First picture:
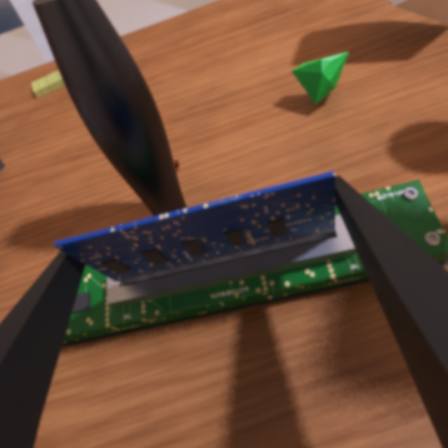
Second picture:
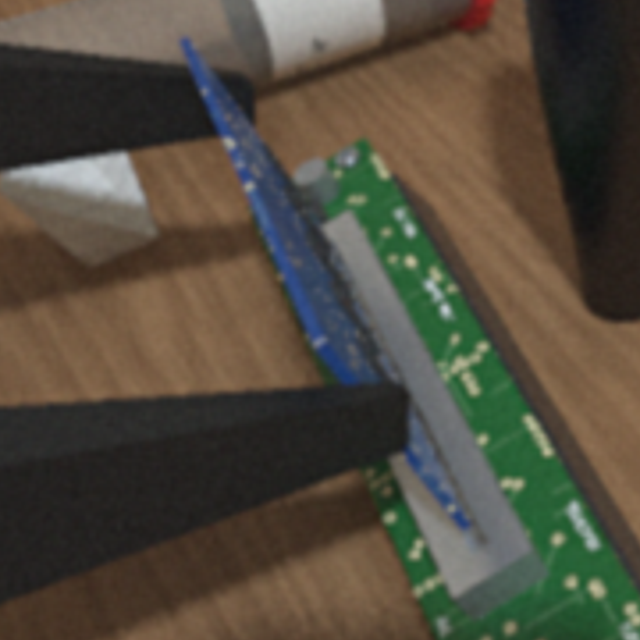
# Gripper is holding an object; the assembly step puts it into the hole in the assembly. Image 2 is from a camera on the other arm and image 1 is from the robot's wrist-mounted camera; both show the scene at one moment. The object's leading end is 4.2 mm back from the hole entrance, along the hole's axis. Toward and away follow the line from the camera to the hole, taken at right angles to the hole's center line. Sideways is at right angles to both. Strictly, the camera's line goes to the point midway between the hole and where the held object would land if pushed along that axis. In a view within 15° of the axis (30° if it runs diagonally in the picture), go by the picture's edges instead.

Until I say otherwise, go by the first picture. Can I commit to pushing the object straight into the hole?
Yes. It's lined up and straight, so slide it straight in.
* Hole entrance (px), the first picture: (224, 259)
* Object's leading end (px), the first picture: (221, 255)
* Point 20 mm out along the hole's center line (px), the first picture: (210, 241)
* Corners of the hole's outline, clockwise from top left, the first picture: (121, 279), (333, 230), (335, 237), (121, 286)
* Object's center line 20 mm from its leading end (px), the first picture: (206, 236)
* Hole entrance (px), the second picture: (394, 376)
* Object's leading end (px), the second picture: (383, 358)
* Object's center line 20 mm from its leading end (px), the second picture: (319, 273)
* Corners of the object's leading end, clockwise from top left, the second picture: (316, 234), (324, 230), (468, 517), (458, 523)
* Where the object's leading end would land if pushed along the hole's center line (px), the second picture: (395, 375)
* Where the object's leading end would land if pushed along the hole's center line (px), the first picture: (223, 258)
